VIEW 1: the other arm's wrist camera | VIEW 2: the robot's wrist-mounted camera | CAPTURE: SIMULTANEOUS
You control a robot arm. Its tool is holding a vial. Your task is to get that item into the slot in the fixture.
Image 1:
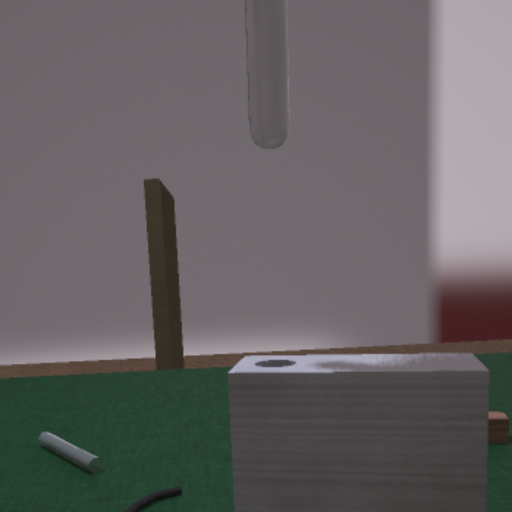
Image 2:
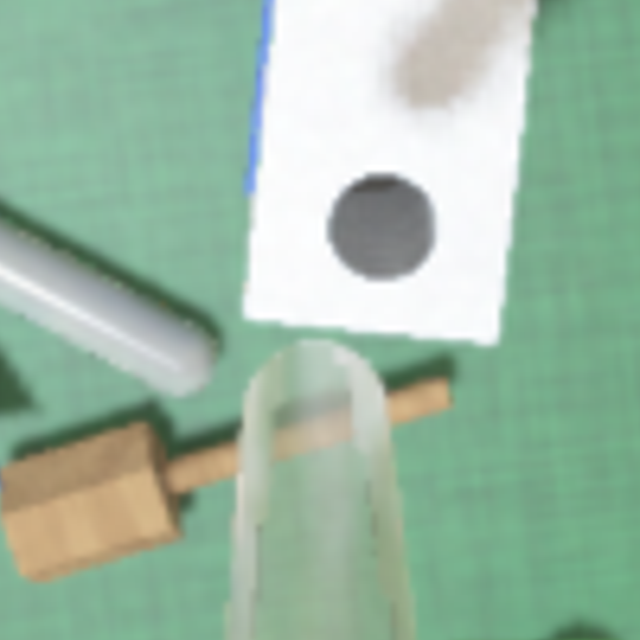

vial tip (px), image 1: [270, 148]
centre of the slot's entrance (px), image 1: [275, 363]
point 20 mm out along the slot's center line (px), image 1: [272, 293]
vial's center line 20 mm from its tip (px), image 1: [267, 74]
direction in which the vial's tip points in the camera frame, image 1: [0.04, 0.98, 0.17]
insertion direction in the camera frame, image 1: [0.05, 0.98, 0.17]
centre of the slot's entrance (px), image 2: [382, 227]
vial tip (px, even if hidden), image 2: [315, 394]
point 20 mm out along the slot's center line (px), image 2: [390, 274]
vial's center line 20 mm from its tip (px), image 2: [317, 474]
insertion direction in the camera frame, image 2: [0.00, -0.08, 1.00]
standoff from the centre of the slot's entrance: 0.0603 m
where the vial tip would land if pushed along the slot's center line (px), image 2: [309, 224]
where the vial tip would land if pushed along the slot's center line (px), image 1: [277, 358]

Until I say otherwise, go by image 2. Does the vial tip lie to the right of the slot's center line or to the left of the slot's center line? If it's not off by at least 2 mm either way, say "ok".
left

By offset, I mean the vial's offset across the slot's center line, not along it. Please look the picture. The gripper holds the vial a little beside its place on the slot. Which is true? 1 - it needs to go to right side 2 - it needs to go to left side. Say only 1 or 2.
1
